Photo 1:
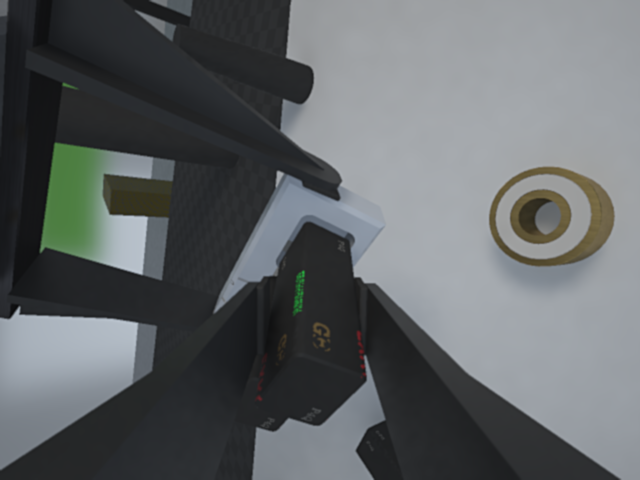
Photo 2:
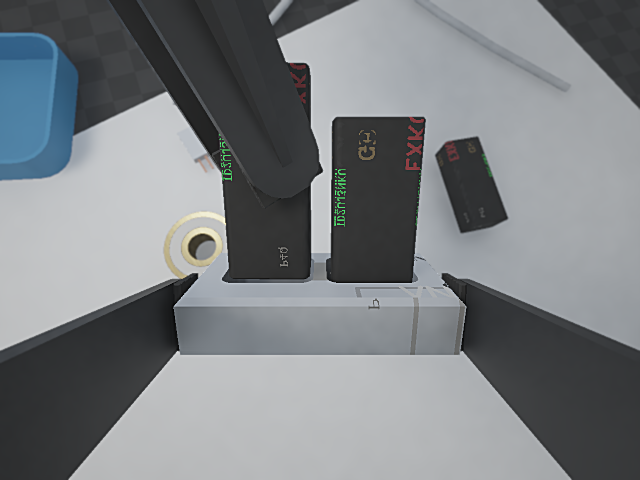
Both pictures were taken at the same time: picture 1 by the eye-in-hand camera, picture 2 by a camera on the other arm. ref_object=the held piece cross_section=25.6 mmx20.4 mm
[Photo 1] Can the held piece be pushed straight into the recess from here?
Yes. It's lined up and straight, so guide it straight in.
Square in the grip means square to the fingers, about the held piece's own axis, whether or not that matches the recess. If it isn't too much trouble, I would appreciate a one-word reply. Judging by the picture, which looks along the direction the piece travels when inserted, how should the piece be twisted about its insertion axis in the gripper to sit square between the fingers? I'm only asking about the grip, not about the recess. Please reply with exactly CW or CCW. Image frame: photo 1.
CCW
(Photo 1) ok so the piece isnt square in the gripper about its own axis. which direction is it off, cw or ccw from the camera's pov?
cw
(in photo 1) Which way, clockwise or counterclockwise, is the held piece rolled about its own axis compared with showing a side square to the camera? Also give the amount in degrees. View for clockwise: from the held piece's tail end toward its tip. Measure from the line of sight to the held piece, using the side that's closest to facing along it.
26.9° clockwise
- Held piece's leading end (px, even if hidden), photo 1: (313, 253)
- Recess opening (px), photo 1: (314, 251)
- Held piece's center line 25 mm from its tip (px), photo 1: (312, 295)
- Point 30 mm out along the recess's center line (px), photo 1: (313, 304)
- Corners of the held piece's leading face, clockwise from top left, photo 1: (306, 220), (350, 241), (319, 282), (279, 265)
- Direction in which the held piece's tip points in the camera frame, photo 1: [0.00, -0.55, 0.84]
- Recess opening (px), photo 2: (271, 268)
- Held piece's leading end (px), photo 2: (273, 268)
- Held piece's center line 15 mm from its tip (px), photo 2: (271, 225)
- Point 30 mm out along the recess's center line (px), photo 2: (267, 179)
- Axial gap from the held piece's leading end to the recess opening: 0 mm
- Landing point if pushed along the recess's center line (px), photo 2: (273, 268)
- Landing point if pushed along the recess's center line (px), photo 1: (313, 253)
